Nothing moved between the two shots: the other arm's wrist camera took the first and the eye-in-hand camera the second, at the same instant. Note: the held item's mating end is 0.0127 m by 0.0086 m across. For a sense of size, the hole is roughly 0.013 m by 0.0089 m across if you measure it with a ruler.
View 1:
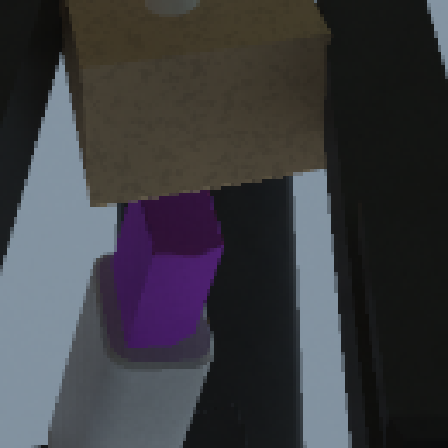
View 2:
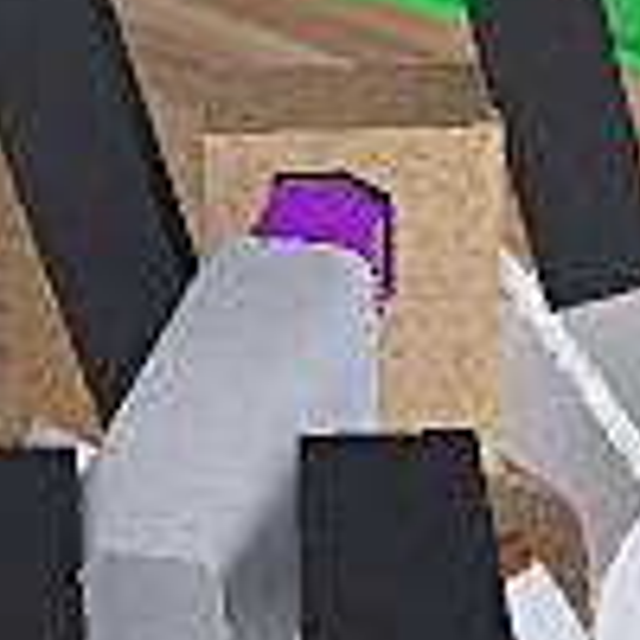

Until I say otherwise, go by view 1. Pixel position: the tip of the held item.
(180, 213)
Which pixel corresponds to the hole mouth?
(175, 143)
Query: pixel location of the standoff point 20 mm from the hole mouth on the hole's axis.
(179, 275)
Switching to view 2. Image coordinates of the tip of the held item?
(333, 252)
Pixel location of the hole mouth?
(333, 248)
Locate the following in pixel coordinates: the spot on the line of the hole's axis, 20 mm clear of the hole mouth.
(340, 349)
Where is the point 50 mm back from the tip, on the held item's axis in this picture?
(164, 616)
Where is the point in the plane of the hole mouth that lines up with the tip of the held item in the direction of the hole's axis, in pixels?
(331, 216)
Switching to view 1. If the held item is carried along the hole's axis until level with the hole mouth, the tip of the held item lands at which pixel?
(179, 159)
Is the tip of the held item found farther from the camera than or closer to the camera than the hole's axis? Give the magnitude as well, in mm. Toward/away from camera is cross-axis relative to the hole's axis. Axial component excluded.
Closer, 3.0 mm
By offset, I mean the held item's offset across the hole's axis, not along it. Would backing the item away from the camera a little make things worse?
No
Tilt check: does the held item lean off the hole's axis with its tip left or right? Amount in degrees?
Right, 14°
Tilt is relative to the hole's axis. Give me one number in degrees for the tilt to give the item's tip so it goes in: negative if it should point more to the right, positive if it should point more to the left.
+14°
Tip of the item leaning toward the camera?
Yes
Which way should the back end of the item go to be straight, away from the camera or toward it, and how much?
Toward the camera, 2 degrees.
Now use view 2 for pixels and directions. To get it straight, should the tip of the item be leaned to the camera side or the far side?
Lean it 4° to the far side.
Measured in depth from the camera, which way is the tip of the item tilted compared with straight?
Toward the camera
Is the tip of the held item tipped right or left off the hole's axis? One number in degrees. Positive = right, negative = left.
14
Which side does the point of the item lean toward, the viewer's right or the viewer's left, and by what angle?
The viewer's right, 14°
